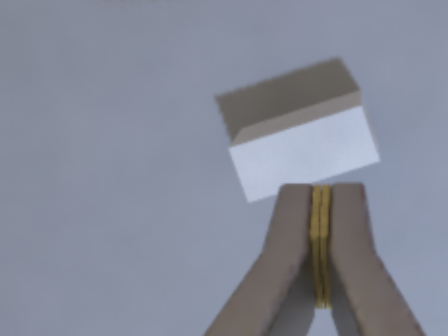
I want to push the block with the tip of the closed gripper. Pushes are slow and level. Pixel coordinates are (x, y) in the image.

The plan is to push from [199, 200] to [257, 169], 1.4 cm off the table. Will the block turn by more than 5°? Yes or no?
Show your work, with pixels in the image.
In the image, it goes mostly right.
The center of mass is at [307, 143].
The push's line passes through the center of mass.
Pushing right, through the center of mass, slides it with almost no turn.
Answer: No
